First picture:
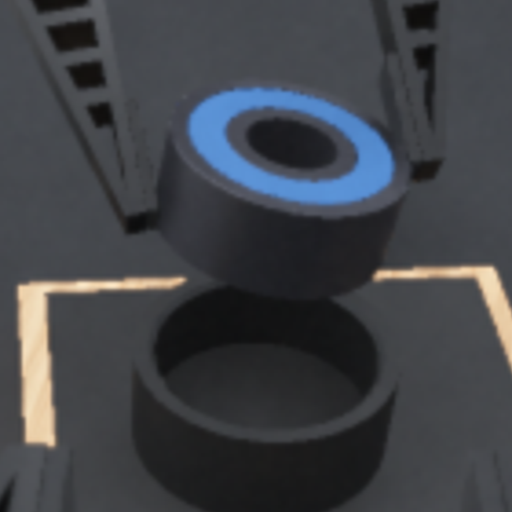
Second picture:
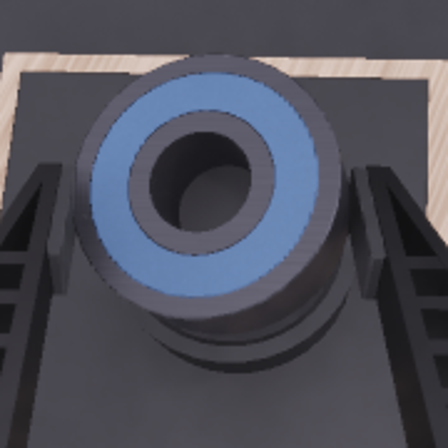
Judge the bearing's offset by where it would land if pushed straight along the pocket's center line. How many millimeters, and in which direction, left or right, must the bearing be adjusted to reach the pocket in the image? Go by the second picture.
0.9 mm, left

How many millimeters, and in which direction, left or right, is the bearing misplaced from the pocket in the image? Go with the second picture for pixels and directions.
0.9 mm, right

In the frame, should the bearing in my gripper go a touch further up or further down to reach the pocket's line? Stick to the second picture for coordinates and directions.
up

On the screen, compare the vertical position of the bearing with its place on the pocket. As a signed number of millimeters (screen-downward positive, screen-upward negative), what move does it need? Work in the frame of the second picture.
-3.1 mm

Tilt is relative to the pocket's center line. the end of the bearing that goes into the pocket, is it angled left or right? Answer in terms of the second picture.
right

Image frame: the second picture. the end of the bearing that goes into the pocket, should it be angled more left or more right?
left
